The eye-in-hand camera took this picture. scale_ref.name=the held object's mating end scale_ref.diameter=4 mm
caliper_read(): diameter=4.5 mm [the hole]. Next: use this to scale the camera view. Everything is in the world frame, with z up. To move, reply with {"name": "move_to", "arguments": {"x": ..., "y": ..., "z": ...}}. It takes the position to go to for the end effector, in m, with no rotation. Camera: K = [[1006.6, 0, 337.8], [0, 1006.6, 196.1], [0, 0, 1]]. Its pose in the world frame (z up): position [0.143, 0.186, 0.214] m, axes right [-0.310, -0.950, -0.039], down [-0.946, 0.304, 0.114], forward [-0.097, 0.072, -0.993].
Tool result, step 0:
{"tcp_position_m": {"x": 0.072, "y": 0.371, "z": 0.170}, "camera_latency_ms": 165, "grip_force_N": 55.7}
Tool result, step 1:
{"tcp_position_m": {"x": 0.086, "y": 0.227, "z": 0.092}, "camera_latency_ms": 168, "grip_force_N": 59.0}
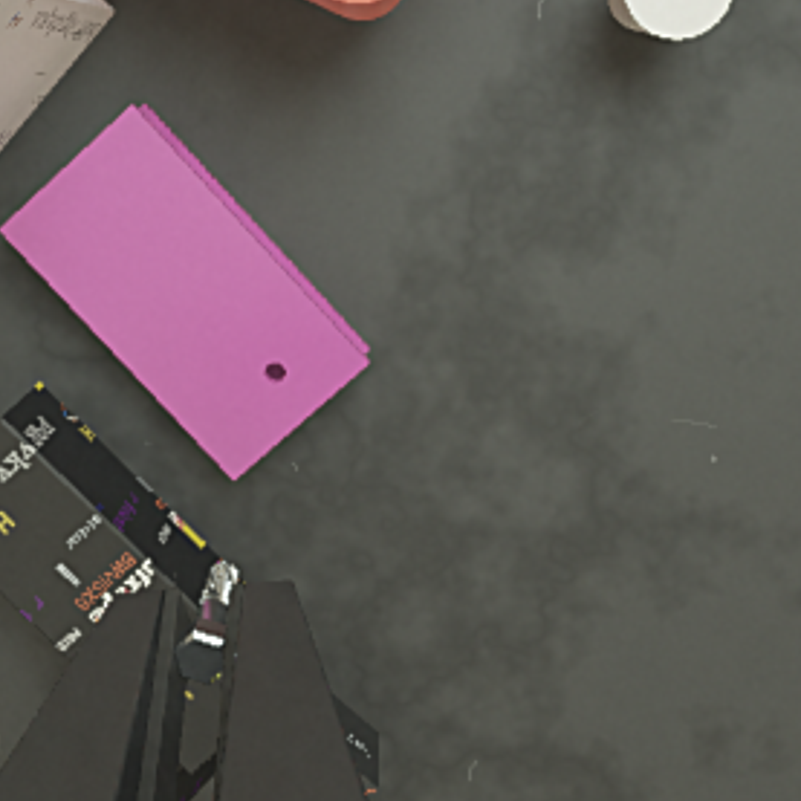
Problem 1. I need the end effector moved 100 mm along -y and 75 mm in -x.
{"name": "move_to", "arguments": {"x": 0.011, "y": 0.127, "z": 0.092}}
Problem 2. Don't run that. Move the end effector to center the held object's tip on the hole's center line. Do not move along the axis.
{"name": "move_to", "arguments": {"x": 0.092, "y": 0.225, "z": 0.092}}
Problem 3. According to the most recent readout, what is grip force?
59.0 N
